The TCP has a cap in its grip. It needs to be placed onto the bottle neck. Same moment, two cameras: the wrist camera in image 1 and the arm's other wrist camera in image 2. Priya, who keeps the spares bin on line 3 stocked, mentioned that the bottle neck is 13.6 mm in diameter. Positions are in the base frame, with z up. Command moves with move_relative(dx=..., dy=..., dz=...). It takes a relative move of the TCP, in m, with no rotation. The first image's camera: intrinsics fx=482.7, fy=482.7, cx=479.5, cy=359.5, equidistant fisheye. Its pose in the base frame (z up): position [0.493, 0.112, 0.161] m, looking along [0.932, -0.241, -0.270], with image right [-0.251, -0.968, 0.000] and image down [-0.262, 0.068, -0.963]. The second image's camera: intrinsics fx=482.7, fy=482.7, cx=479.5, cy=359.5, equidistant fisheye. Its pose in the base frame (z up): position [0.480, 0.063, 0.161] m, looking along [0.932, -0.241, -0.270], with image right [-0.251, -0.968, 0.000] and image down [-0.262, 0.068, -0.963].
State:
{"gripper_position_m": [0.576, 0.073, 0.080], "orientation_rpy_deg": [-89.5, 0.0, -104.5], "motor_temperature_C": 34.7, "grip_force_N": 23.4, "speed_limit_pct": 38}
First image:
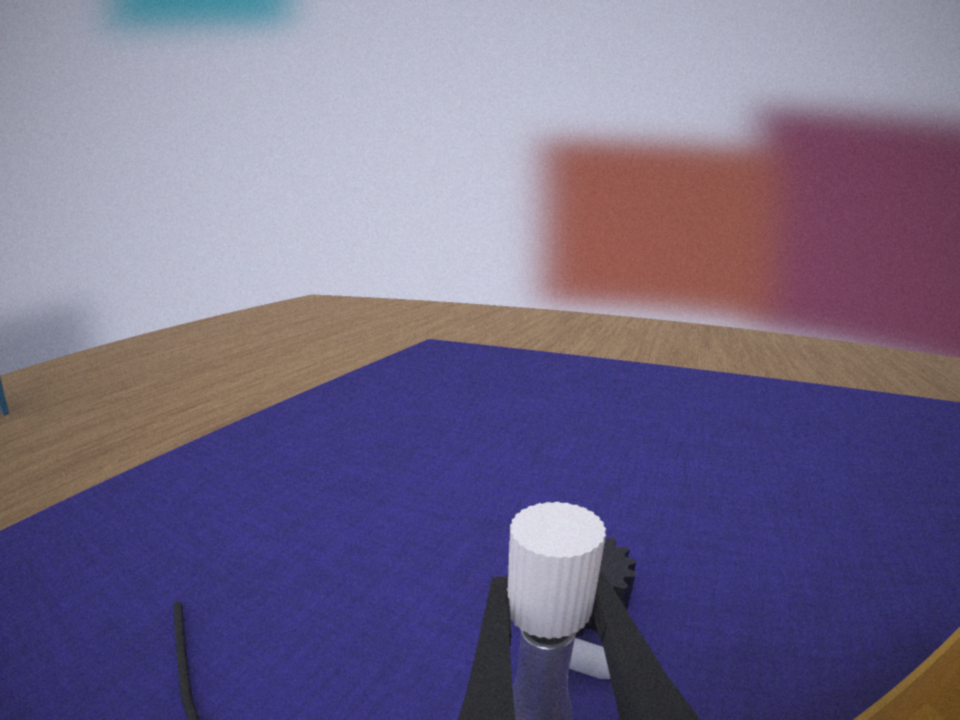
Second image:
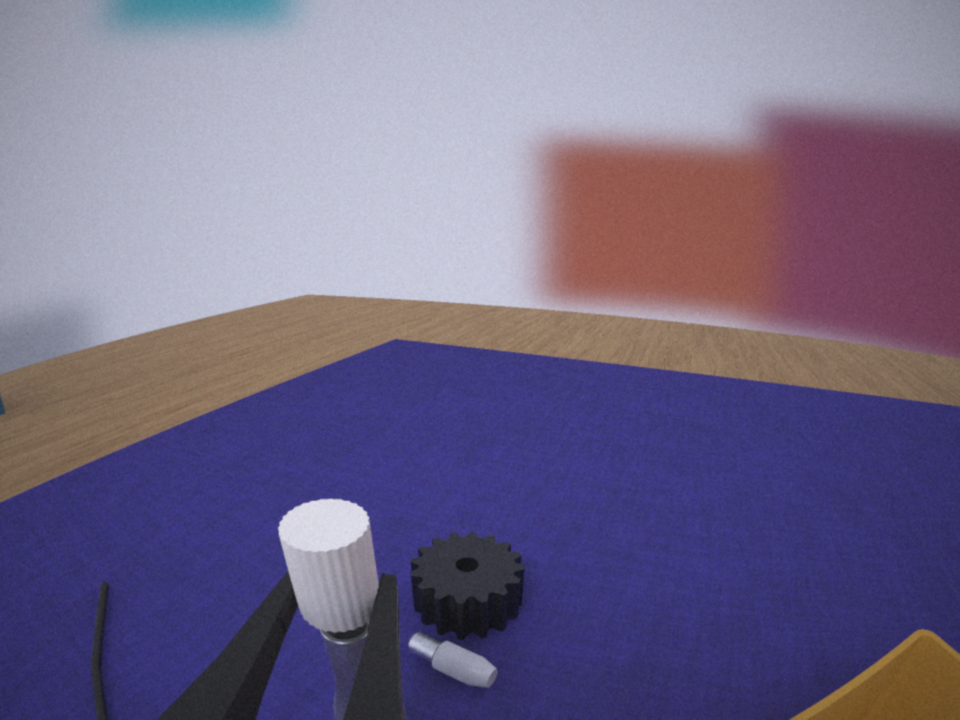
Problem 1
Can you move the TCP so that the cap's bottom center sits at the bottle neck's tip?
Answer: move_relative(dx=-0.001, dy=0.000, dz=-0.007)

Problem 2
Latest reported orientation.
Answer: [-89.5, 0.0, -104.5]
